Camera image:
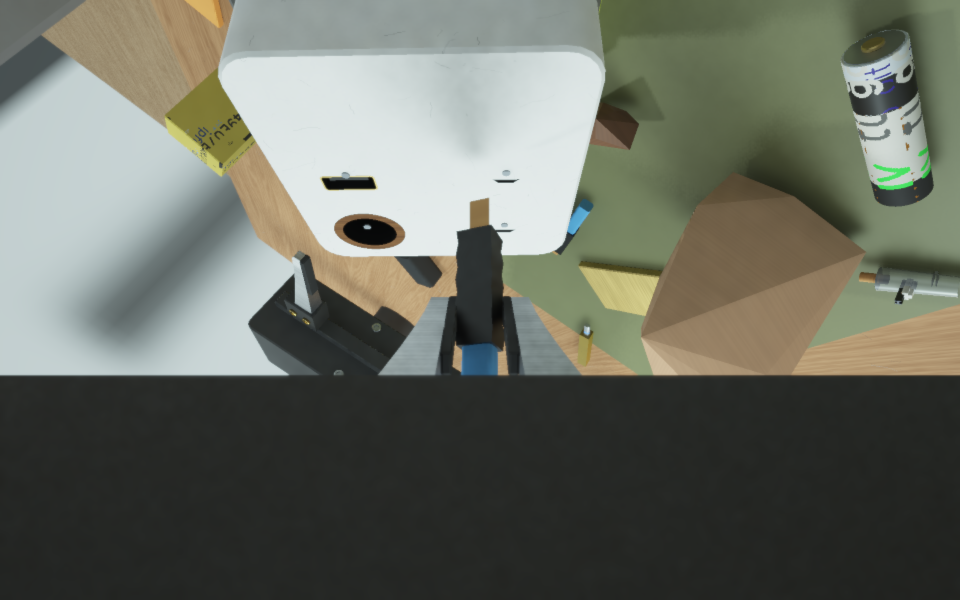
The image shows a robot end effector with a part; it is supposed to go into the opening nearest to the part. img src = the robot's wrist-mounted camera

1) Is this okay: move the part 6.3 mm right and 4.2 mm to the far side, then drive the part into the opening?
Not yet. Turn the part 20 degrees clockwise, as seen from its back end. Then make that move, and push it straight in.
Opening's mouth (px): [506, 181]
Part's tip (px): [480, 200]
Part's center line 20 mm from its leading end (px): [479, 277]
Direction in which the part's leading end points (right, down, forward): [0.00, -0.92, 0.39]
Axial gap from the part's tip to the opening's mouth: 8.2 mm
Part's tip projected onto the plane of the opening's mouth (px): [480, 171]
